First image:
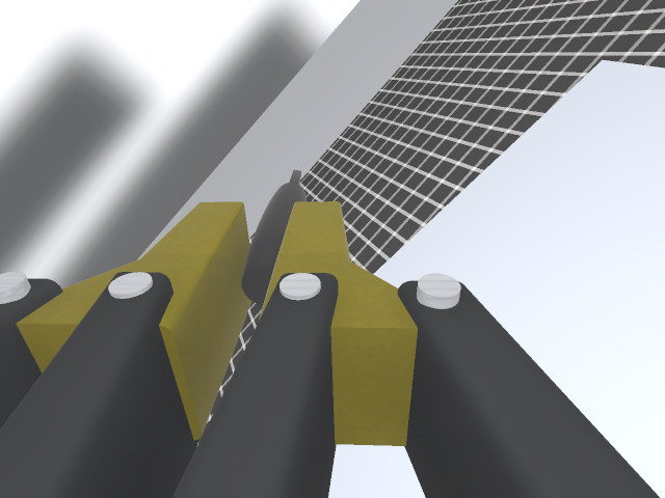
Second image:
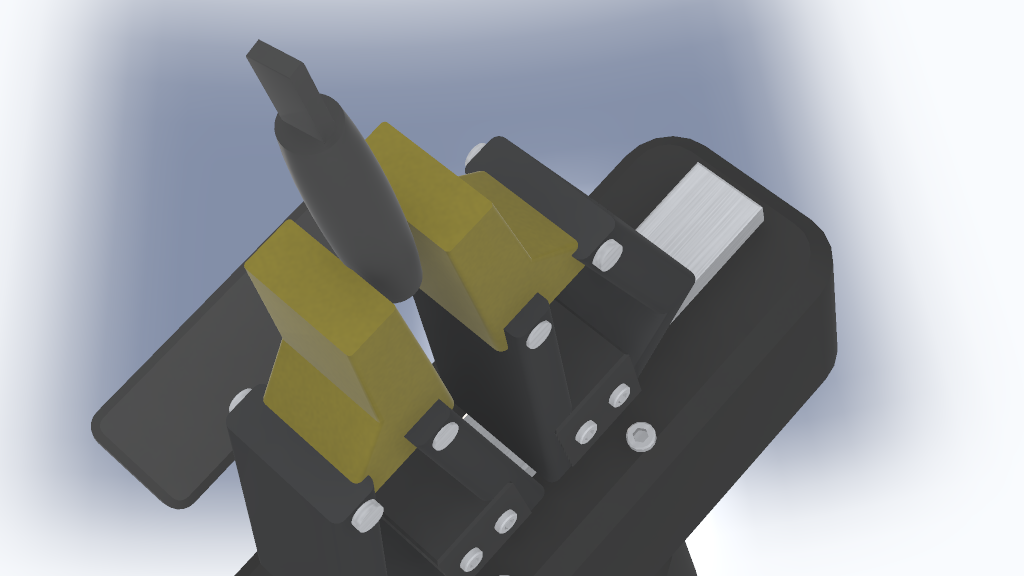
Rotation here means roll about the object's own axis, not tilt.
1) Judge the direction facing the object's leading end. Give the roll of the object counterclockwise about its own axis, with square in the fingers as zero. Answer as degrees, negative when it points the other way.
+9

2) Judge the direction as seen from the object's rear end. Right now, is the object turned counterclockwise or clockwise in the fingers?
Clockwise
